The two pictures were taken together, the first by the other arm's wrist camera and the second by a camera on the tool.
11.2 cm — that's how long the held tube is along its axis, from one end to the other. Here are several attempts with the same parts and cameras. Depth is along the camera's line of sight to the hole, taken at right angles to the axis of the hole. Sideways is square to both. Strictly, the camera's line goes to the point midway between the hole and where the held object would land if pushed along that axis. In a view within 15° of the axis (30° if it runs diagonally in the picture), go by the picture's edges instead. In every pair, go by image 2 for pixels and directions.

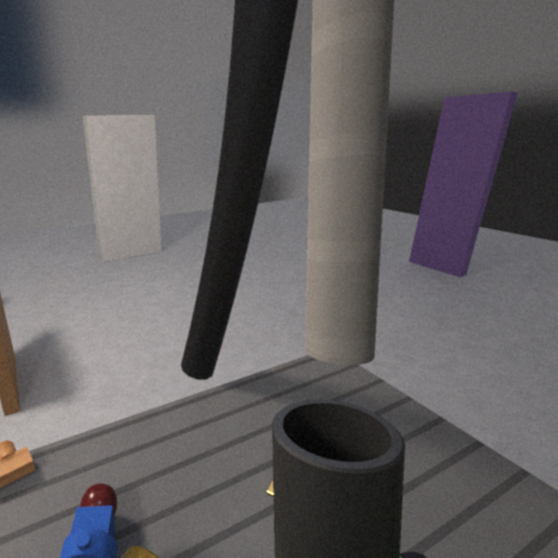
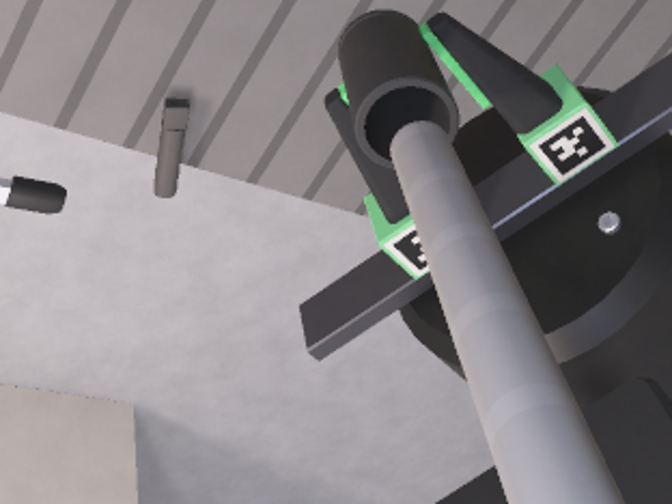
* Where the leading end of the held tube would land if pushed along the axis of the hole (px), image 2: (407, 113)

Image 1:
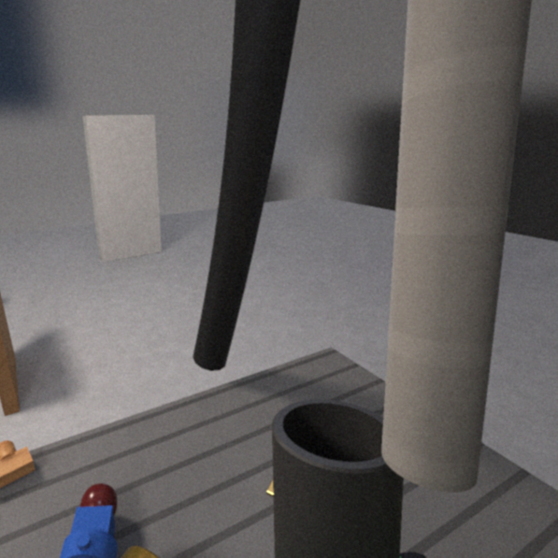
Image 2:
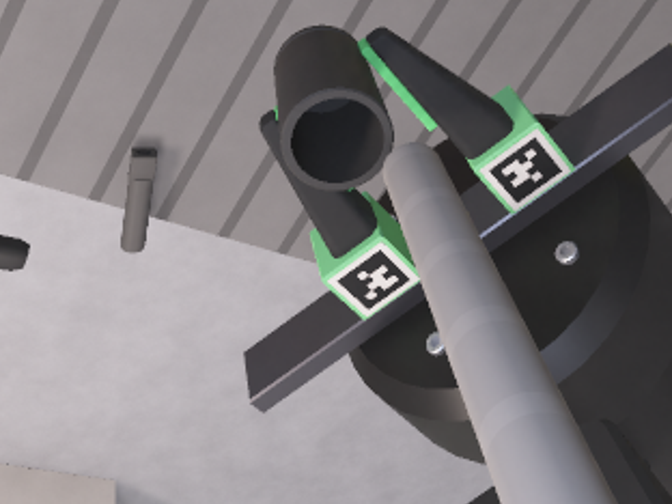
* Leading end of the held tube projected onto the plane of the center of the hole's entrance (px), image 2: (409, 163)

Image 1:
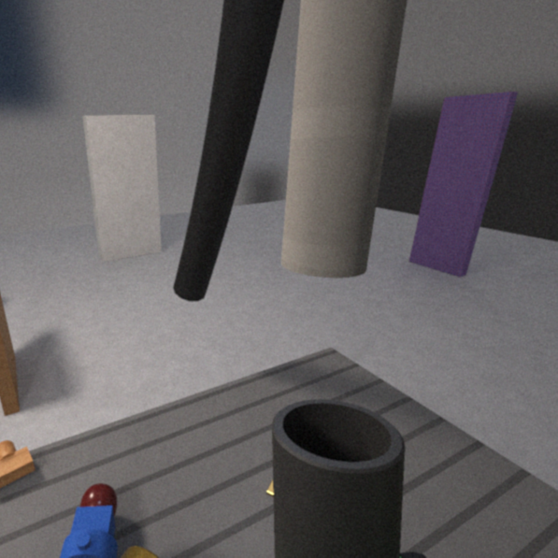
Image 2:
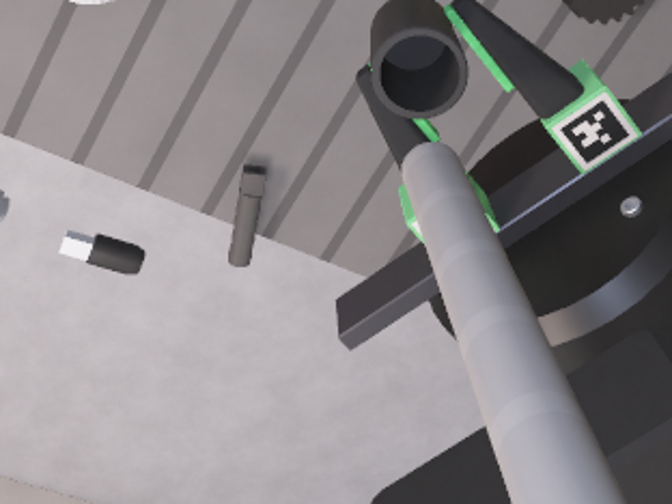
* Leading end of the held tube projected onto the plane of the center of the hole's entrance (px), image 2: (420, 114)

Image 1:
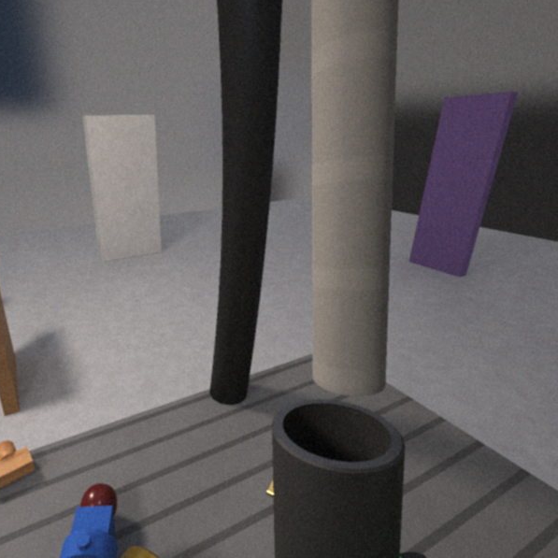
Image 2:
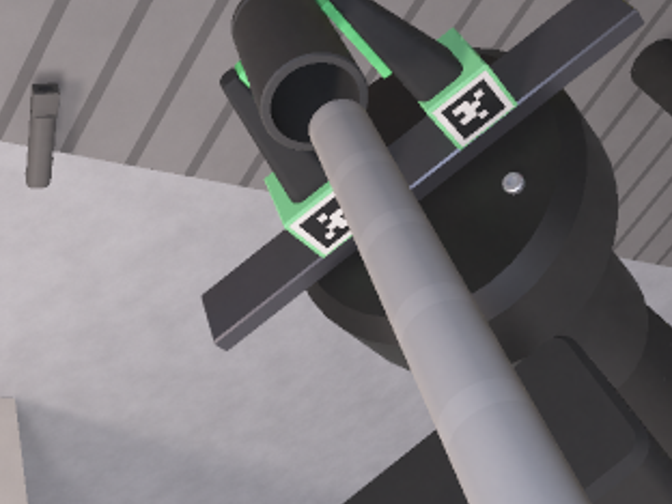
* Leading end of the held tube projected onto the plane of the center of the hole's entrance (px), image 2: (325, 100)
